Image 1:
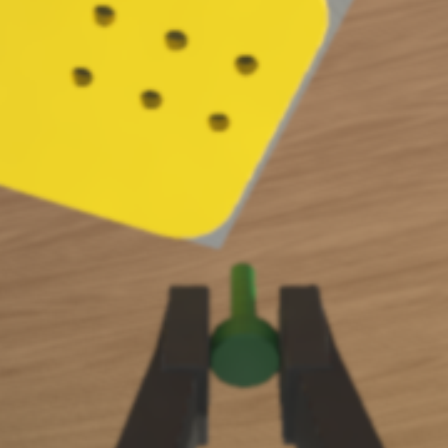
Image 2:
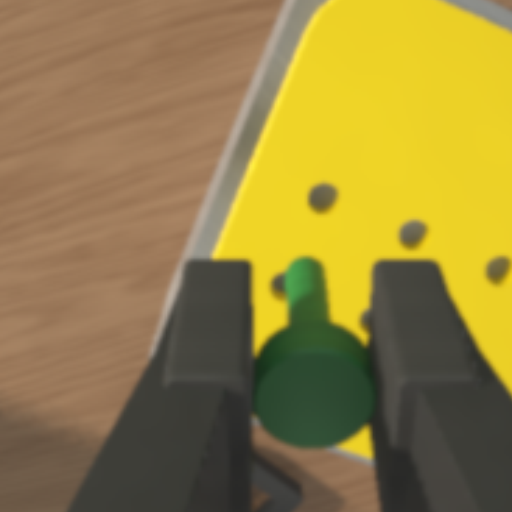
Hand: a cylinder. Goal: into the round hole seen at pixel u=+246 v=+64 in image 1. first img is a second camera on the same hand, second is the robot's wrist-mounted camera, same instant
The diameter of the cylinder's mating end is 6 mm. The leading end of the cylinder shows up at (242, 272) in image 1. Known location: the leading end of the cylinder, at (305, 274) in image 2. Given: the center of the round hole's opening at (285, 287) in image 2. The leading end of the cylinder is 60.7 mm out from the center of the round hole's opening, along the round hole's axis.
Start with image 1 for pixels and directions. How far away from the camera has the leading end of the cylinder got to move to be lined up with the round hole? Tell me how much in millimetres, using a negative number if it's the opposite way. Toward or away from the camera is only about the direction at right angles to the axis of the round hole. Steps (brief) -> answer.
Image 1: tip at (242, 272), round hole at (246, 64)
Image 2: tip at (305, 274), round hole at (285, 287)
Let g be the gap along the axis, d the offset away from image 1's camera, and s the offset to the right in image 1
s ≈ -2.3 mm
In image 1 it looks 49.2 mm out along the axis: 0.5 g + 0.86 d + 0.01 s = 49.2
In image 2 it looks -1.7 mm out along the axis: 0.31 g - 0.95 d - 0.04 s = -1.7
Solving: g = 61.0 mm, d = 21.8 mm
Answer: -21.8

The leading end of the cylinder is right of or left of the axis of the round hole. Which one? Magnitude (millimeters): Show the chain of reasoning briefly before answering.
Tip at (242, 272), round hole at (246, 64)
Gap along the axis ≈ 60.7 mm
Pushed straight in, it lands at (239, 128)
Its miss has a component of 7.9 px left
Scale that way ≈ 3.48 px/mm
Offset = 7.9 / 3.48 = 2.3 mm
Answer: Left, 2.3 mm

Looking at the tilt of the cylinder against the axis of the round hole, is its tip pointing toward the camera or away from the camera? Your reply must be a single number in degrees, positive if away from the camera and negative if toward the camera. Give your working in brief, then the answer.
If it were straight, the cylinder would be seen about 44° from end-on
It's seen about 34° from end-on
Its rear end leans 44 - 34 = 10° toward the camera, so its tip points away from the camera
Answer: 10
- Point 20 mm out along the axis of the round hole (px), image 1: (247, 103)
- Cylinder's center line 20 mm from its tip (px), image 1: (244, 323)
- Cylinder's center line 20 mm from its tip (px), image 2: (310, 343)
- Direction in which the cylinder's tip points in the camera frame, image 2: [0.01, -0.49, 0.87]
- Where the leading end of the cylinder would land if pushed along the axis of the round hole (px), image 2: (293, 189)
